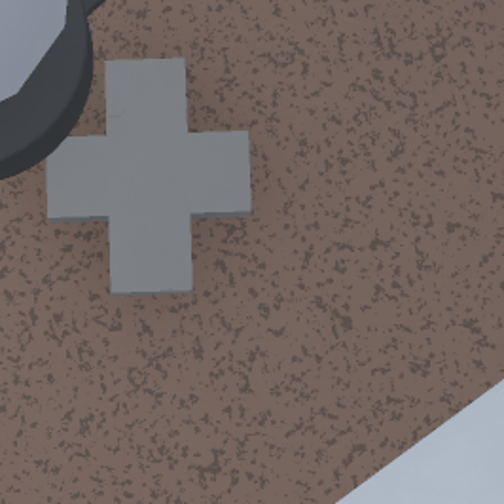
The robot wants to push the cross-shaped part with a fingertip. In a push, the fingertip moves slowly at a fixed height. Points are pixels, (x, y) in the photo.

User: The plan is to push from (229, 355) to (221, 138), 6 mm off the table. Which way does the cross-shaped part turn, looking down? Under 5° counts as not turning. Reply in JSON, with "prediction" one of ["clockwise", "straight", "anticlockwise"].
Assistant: {"prediction": "anticlockwise"}
